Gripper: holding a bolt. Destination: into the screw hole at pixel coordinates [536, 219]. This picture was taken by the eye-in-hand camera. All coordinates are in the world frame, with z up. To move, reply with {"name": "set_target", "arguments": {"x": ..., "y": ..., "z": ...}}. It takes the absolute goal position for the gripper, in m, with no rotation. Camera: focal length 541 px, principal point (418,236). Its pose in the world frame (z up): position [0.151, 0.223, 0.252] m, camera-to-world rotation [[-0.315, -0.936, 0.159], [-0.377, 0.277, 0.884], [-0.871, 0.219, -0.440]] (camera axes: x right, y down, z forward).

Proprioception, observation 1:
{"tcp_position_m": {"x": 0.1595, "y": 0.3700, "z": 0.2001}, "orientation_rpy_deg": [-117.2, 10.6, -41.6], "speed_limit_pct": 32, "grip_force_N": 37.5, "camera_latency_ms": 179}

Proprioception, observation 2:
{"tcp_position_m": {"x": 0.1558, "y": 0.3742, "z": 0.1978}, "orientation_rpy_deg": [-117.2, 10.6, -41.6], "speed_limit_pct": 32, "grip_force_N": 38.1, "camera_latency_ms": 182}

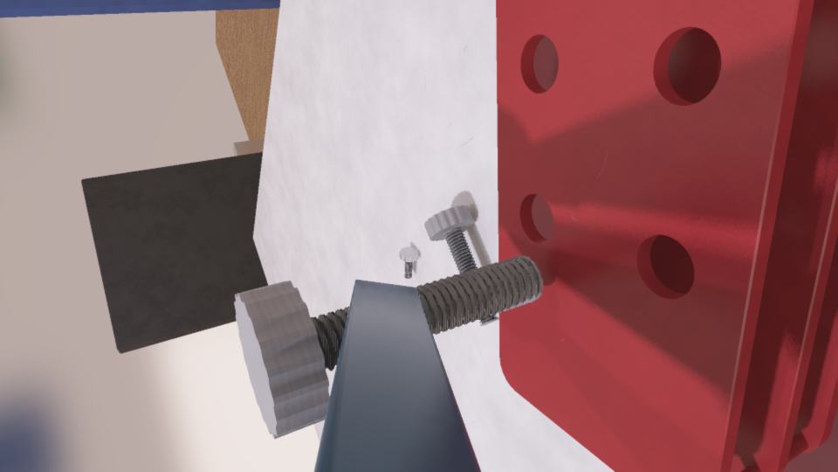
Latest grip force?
38.1 N

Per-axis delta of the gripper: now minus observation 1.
{"x": -0.0037, "y": 0.0042, "z": -0.0023}

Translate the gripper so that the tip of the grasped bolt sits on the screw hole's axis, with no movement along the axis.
{"name": "set_target", "arguments": {"x": 0.1733, "y": 0.3686, "z": 0.1978}}
